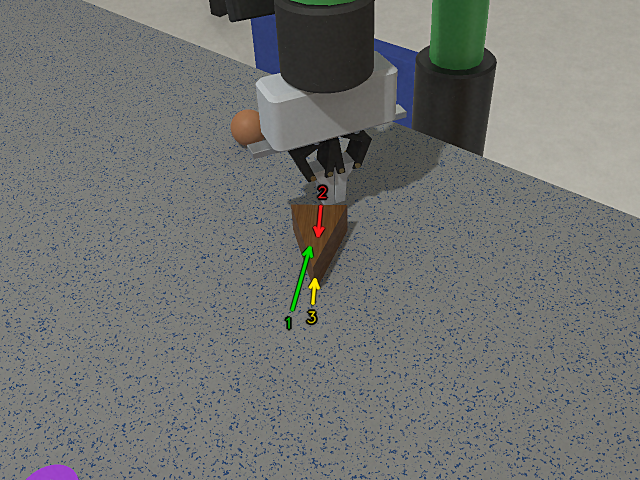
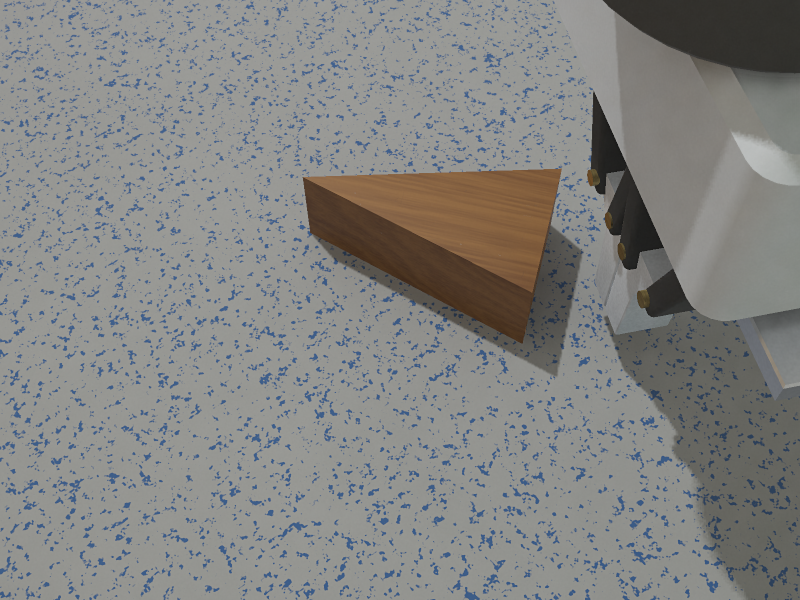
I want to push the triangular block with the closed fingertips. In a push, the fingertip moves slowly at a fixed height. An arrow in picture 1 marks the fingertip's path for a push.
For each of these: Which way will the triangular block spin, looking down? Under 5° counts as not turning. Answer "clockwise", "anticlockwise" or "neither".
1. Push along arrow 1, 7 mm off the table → anticlockwise
